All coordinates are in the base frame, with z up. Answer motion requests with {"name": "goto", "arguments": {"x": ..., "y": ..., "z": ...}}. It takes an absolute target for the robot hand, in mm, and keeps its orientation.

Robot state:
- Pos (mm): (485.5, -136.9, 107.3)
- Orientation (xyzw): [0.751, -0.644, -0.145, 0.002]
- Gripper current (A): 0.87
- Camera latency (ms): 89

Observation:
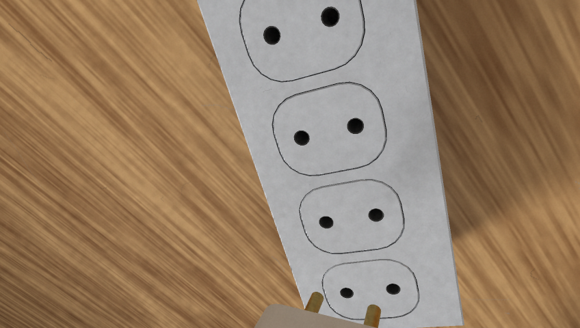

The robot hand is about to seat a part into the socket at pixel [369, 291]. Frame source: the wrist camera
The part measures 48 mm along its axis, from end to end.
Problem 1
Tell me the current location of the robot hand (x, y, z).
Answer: (485.5, -136.9, 107.3)

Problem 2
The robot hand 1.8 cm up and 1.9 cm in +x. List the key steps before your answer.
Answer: Now at (485.5, -136.9, 107.3)
Move by (19.0, 0.0, 18.0)
x: 485.5 + 19.0 = 504.5
y: -136.9 + 0.0 = -136.9
z: 107.3 + 18.0 = 125.3
So: {"name": "goto", "arguments": {"x": 504.5, "y": -136.9, "z": 125.3}}
